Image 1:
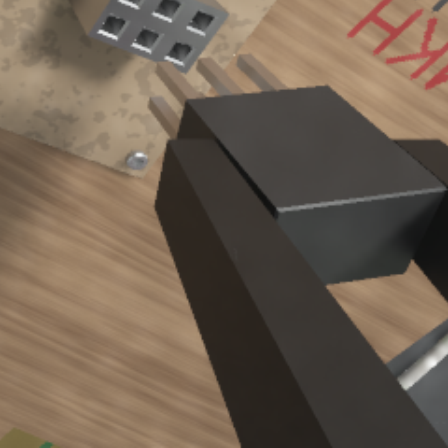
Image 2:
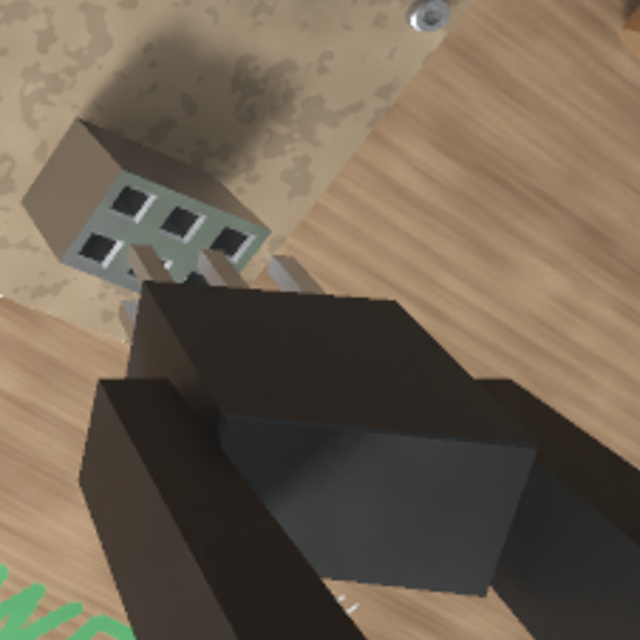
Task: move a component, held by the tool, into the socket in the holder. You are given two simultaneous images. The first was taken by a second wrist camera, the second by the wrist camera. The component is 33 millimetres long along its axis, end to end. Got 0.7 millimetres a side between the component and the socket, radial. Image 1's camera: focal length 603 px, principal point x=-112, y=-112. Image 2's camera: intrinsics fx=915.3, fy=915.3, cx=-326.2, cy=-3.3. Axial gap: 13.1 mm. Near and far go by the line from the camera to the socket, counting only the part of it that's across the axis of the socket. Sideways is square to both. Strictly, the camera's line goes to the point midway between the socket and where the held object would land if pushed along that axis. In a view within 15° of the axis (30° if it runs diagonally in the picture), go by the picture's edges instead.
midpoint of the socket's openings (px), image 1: x=158, y=24
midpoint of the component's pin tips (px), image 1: x=198, y=80
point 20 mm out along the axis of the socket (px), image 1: x=206, y=89
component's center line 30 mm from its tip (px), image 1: x=328, y=224
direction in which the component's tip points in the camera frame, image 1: [-0.14, -0.38, 0.91]
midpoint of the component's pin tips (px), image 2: x=203, y=287
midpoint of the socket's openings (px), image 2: x=165, y=247
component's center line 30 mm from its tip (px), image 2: x=338, y=482
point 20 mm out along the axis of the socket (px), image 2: x=251, y=349
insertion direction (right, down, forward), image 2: [0.00, -0.34, 0.94]
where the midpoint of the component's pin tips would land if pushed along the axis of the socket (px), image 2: x=150, y=225
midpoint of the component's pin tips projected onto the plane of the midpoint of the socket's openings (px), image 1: x=167, y=39
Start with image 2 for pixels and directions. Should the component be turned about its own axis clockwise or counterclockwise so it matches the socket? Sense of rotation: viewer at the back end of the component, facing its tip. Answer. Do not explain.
clockwise
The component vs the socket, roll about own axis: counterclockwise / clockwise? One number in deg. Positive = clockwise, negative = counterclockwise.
-23.6
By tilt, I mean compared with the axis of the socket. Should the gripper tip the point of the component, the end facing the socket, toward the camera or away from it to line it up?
Toward the camera
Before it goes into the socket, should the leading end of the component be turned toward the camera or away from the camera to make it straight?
toward
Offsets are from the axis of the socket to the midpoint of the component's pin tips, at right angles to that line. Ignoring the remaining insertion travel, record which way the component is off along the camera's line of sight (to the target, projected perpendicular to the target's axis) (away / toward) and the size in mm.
Toward, 4.3 mm
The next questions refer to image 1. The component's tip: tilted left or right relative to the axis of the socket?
left
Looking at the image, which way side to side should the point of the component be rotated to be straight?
Right
